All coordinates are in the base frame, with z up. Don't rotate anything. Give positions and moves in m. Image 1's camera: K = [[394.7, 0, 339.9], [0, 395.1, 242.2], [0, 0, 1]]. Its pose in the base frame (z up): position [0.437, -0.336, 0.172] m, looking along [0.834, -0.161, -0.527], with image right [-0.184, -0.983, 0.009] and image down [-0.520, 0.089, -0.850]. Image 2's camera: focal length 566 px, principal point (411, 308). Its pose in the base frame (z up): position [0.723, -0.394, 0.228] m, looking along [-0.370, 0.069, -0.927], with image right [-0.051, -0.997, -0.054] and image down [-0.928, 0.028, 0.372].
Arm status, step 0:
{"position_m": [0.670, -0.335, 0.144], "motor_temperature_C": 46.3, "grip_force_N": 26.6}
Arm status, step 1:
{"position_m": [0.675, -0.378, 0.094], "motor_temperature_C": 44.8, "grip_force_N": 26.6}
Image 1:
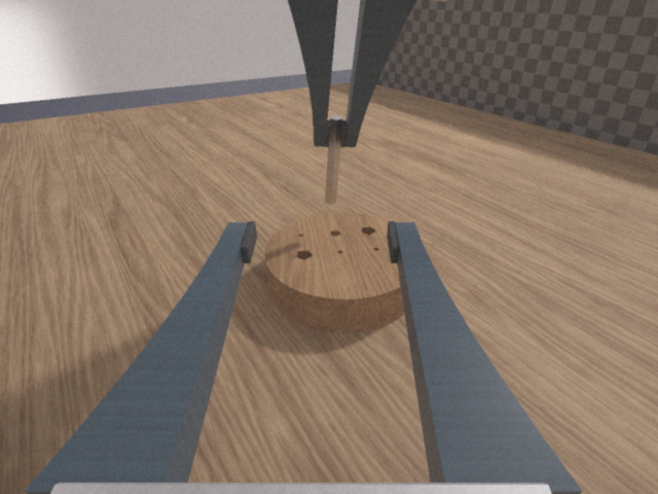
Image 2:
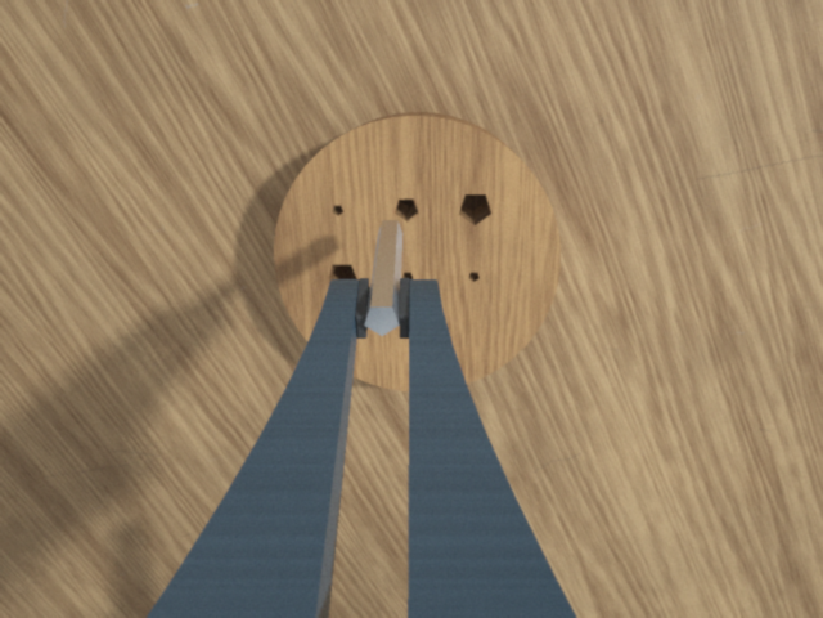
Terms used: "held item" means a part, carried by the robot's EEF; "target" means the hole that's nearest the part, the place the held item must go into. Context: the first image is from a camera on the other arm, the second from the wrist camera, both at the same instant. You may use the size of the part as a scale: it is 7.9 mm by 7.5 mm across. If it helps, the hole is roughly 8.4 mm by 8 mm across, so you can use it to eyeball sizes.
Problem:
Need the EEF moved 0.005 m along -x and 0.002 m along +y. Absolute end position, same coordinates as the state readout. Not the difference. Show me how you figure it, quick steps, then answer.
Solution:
Now at [0.675, -0.378, 0.094]
Move by [-0.005, 0.002, 0.000]
x: 0.675 - 0.005 = 0.670
y: -0.378 + 0.002 = -0.376
z: 0.094 + 0.000 = 0.094
Answer: [0.670, -0.376, 0.094]

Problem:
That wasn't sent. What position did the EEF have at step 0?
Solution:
[0.670, -0.335, 0.144]

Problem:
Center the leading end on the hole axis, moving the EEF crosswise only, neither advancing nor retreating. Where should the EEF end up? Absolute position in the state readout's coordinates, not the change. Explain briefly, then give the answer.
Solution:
Now at [0.675, -0.378, 0.094]
Move by [0.001, -0.003, 0.000]
x: 0.675 + 0.001 = 0.676
y: -0.378 - 0.003 = -0.381
z: 0.094 + 0.000 = 0.094
Answer: [0.676, -0.381, 0.094]
